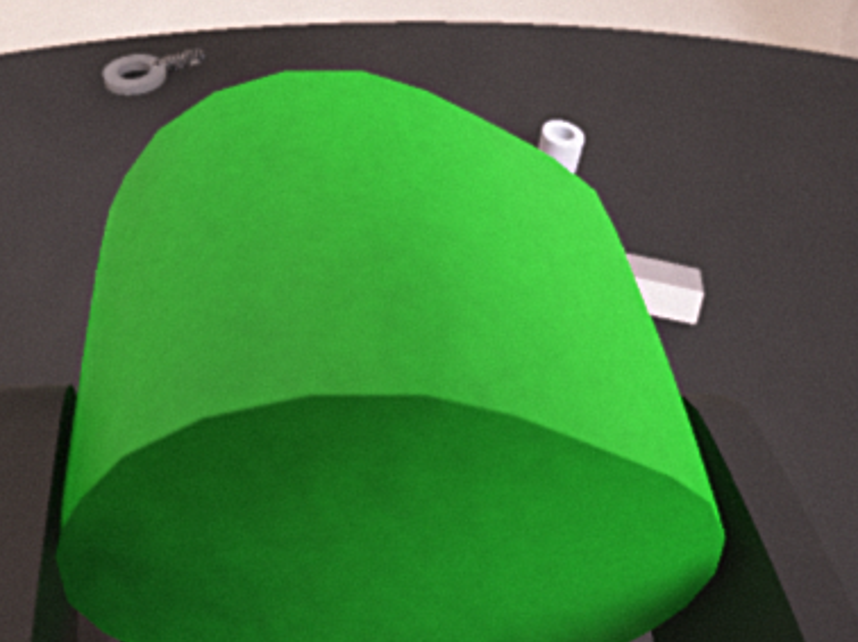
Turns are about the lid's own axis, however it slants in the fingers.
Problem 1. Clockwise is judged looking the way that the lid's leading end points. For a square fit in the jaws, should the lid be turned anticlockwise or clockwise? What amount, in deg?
23° anticlockwise
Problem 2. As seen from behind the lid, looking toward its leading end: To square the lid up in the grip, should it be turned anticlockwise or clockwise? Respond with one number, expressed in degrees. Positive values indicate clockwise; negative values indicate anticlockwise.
-23
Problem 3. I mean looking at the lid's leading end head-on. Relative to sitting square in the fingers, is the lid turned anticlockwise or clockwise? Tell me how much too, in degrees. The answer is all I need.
23° anticlockwise
